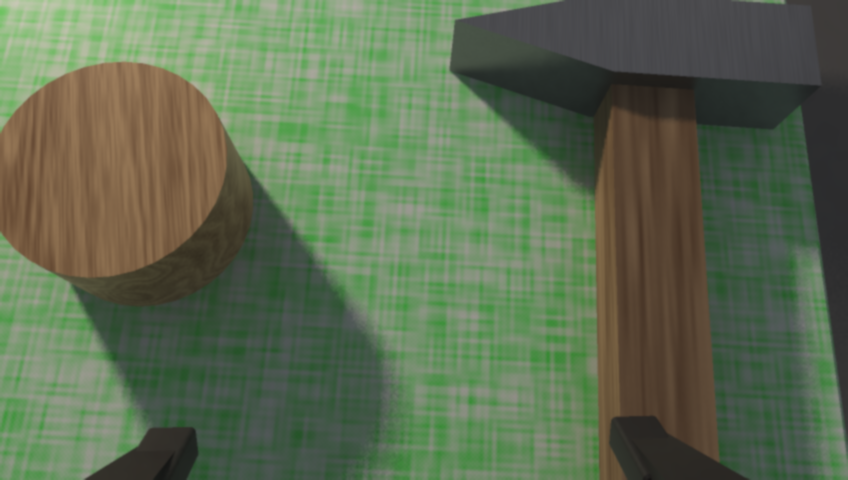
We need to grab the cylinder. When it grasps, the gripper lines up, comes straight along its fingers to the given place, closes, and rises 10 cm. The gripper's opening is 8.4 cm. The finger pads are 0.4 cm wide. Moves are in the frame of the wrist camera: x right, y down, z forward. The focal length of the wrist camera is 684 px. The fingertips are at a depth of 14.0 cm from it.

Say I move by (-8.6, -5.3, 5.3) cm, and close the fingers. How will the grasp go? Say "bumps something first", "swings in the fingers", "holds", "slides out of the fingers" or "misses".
holds

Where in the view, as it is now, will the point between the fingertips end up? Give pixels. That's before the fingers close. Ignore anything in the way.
(106, 195)

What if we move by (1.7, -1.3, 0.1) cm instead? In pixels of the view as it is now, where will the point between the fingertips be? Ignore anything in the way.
(486, 370)

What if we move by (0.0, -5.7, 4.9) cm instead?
(410, 177)

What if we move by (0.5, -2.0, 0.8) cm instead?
(431, 333)
